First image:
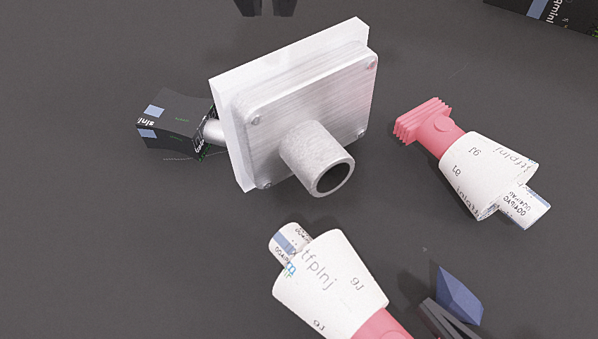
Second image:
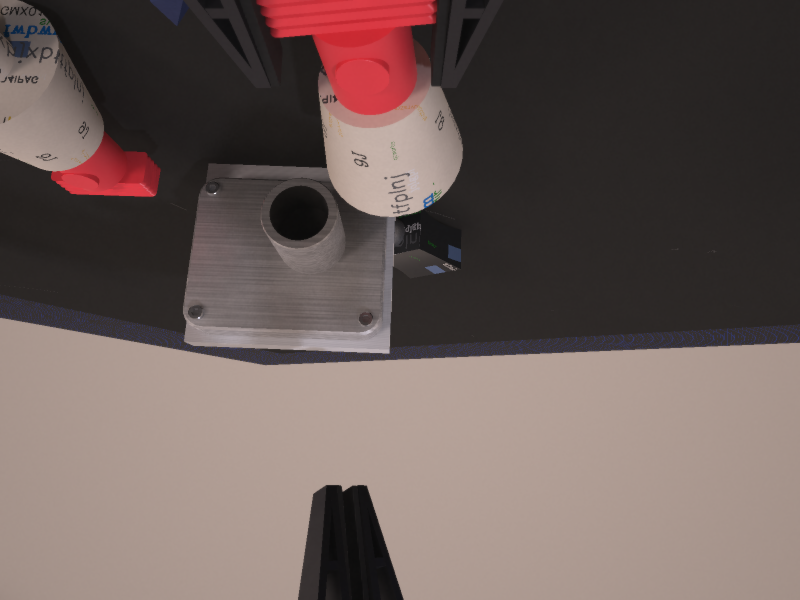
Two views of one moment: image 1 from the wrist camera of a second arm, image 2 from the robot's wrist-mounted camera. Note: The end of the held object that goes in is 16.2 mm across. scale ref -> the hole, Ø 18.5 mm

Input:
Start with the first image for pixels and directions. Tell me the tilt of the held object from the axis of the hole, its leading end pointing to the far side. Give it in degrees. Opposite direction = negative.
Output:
-3
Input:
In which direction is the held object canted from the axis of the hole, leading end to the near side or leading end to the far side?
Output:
near side
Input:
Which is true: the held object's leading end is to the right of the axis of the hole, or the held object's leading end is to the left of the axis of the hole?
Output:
left
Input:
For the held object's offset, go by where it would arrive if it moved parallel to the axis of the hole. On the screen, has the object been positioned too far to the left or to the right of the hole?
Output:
It has been positioned too far to the left.
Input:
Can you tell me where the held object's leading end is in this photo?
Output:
[283, 236]
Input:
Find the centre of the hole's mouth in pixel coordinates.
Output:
[333, 178]
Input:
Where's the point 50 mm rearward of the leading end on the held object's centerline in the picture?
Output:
[368, 329]
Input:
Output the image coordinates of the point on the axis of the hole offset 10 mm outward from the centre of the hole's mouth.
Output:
[347, 193]
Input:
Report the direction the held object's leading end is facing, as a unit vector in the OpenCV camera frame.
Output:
[-0.65, -0.61, 0.45]
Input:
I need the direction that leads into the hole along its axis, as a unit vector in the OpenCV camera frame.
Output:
[-0.55, -0.67, 0.50]
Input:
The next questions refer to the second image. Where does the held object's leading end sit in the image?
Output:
[400, 181]
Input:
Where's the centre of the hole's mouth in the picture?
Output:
[299, 212]
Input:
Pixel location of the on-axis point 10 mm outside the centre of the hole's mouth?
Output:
[293, 199]
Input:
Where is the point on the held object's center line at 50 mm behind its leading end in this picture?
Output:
[372, 71]
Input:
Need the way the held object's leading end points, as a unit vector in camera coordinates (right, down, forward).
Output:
[0.12, 0.25, 0.96]
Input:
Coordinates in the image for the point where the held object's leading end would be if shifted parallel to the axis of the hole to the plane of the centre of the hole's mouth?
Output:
[400, 192]
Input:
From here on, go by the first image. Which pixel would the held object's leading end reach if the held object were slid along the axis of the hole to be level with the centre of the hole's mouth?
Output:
[273, 222]
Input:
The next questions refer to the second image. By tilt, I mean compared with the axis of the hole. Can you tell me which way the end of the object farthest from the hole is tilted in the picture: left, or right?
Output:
Left
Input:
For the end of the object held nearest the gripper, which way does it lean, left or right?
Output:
left
